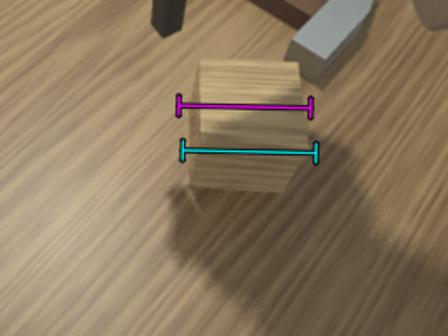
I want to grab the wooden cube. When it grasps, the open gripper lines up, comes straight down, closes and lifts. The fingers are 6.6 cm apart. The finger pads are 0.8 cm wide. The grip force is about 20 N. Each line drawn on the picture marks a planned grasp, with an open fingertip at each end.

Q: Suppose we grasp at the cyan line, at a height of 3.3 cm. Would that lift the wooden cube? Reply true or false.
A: true
